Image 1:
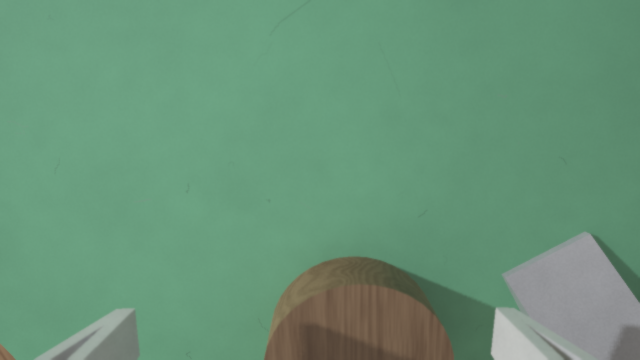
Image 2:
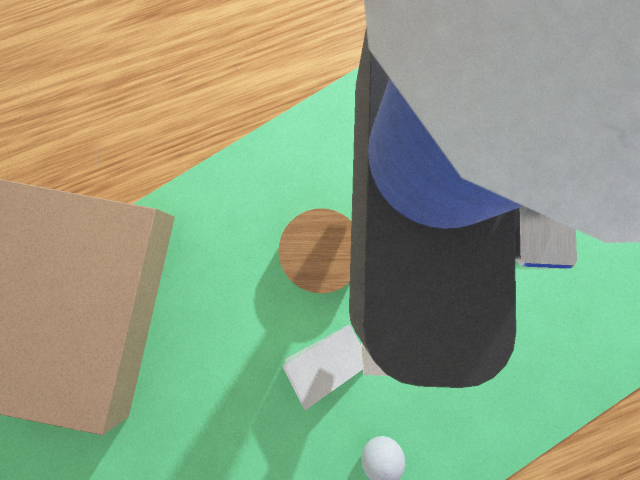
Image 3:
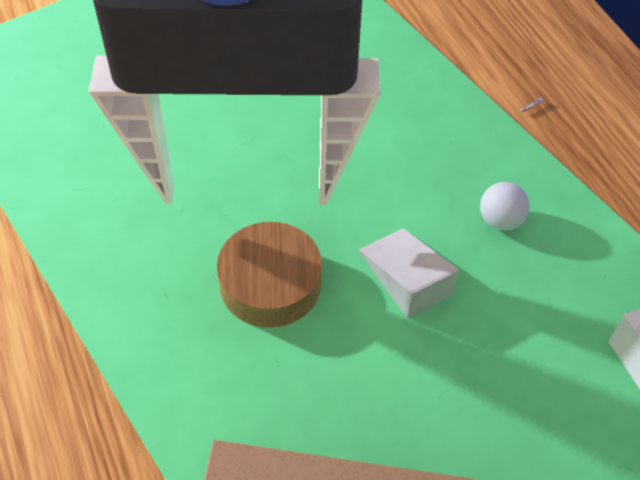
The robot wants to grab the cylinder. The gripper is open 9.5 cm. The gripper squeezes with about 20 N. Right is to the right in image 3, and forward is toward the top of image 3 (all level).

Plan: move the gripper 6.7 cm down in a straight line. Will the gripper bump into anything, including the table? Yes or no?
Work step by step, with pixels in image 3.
Path of the gripper's tip: [246, 195] to [251, 254]
Height above the table: 5.1 cm to -1.6 cm
After 5.2 cm, a finger hits the table at [318, 250].
Answer: Yes
